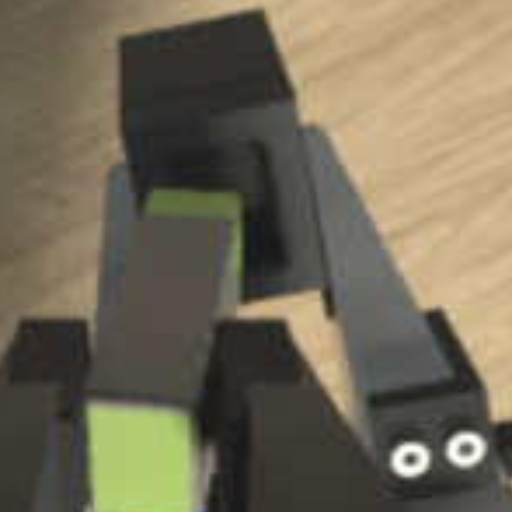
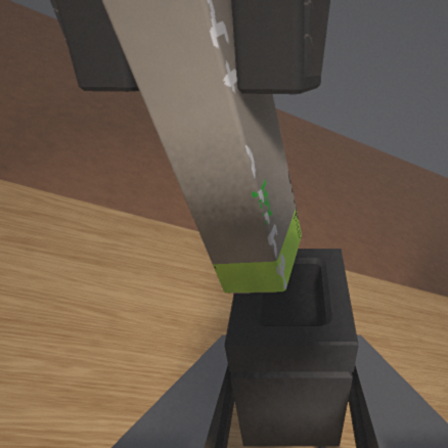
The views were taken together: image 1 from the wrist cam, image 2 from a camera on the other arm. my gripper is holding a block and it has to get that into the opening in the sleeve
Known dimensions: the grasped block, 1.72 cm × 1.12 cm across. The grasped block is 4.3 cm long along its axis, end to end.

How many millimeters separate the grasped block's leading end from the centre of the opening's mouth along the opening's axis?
6 mm

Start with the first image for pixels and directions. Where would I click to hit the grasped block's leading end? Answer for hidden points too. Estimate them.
[196, 249]

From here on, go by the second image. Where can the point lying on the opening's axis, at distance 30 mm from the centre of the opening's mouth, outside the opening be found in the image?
[291, 130]

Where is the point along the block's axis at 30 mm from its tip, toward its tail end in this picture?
[213, 86]

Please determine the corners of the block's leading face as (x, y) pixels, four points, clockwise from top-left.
[252, 242], [298, 239], [283, 292], [229, 293]

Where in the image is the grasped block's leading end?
[266, 264]

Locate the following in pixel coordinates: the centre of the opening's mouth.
[291, 288]

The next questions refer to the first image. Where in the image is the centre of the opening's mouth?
[227, 214]

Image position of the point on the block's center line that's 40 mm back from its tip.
[144, 452]

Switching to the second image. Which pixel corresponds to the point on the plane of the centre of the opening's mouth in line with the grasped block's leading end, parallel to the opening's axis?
[267, 290]

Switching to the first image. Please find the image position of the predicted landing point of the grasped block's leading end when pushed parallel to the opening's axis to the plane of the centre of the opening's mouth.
[193, 225]

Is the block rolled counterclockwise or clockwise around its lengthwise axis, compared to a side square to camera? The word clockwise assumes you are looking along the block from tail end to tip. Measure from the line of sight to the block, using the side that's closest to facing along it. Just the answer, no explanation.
counterclockwise

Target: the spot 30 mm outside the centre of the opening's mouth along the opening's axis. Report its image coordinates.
[251, 339]

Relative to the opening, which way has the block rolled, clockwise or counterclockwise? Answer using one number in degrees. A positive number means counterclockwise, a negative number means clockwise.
-11

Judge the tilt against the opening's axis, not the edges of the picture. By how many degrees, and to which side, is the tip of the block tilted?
11° to the right

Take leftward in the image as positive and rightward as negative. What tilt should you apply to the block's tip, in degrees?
11°

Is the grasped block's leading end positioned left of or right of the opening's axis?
left

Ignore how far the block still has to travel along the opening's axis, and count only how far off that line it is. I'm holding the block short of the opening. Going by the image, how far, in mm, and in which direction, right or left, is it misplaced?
5 mm, left

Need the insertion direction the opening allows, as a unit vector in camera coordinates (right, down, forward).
[-0.03, -0.45, 0.89]

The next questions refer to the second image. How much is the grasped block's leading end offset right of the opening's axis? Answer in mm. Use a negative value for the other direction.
-5
